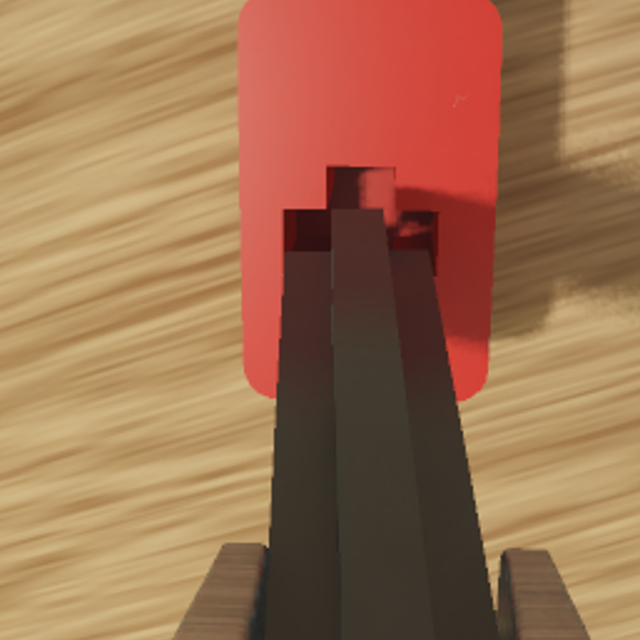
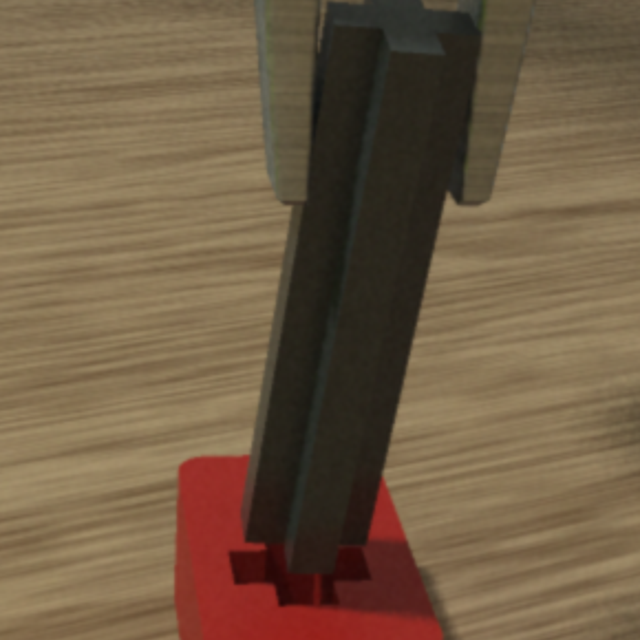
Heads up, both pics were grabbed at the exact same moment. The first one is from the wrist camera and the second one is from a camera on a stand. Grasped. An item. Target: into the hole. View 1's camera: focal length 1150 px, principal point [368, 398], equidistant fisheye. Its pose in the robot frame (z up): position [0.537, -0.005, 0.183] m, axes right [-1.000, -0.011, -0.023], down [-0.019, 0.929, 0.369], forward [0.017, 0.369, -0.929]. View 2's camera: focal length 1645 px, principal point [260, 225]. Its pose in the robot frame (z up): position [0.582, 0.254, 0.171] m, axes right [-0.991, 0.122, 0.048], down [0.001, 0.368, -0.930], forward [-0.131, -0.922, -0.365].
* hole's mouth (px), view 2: [299, 565]

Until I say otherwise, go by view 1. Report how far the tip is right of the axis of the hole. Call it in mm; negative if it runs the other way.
-0.3
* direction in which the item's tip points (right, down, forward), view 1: [-0.04, -0.55, 0.84]
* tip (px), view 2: [302, 529]
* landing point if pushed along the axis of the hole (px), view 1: [358, 258]

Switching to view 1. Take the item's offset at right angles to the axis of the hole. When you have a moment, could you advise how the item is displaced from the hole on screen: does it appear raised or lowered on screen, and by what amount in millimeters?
Lowered, 2.3 mm

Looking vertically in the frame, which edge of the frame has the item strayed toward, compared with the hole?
The bottom edge
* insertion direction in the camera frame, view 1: [0.02, -0.37, 0.93]
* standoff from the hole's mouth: 8.1 mm
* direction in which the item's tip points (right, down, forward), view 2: [-0.13, 0.84, 0.53]
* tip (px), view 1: [356, 273]
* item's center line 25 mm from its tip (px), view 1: [362, 371]
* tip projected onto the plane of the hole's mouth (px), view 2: [299, 573]

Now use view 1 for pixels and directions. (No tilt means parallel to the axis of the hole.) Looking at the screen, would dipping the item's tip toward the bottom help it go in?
Yes

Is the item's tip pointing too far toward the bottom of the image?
No
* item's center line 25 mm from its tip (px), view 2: [327, 403]
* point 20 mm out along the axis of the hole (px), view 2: [306, 454]

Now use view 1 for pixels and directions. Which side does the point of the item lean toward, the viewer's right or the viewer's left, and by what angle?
The viewer's left, 3.5°

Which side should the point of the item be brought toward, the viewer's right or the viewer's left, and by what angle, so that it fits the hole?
The viewer's right, 3.5°
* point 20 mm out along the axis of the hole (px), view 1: [355, 281]
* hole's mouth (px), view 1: [360, 242]

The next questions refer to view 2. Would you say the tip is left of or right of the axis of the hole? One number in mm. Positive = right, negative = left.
0.2
